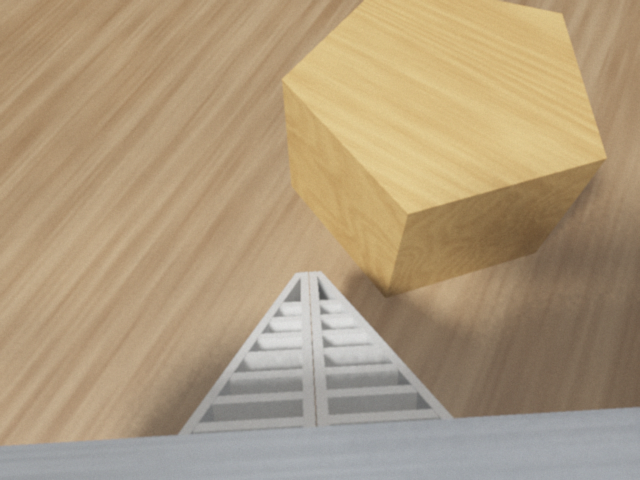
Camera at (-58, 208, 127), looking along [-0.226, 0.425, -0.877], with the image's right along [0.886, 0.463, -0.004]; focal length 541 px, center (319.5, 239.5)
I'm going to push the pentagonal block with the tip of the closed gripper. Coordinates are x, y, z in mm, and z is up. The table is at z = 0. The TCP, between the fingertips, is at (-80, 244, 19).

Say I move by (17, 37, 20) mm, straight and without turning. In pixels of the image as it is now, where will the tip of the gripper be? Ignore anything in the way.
(467, 154)

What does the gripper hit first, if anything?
The pentagonal block

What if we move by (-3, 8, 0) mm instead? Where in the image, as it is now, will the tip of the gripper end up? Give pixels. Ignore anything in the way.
(316, 274)

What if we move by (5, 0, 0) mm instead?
(330, 318)
